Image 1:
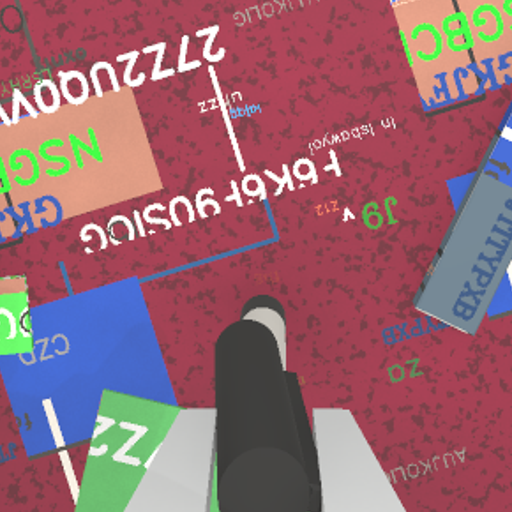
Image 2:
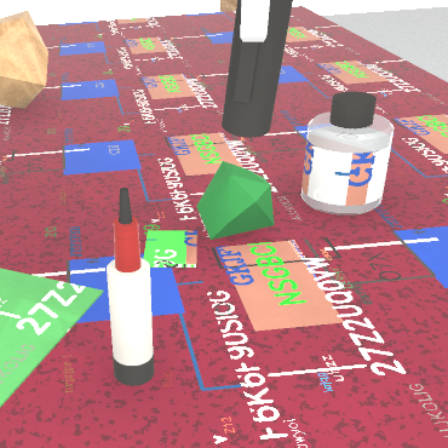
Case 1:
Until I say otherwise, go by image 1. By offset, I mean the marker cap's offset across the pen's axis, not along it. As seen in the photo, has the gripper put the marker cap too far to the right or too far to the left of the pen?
It has put it too far to the left.
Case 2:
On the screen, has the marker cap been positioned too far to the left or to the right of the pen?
It has been positioned too far to the left.
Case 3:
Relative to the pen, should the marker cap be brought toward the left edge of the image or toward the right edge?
It should be brought toward the right edge.
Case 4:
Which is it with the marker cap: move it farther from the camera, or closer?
Move it farther from the camera, 34.6 mm.
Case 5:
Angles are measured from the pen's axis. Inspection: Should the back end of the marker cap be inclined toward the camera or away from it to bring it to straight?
The back end should be inclined 6° away from the camera.
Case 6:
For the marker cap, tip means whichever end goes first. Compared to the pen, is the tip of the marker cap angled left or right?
Left.
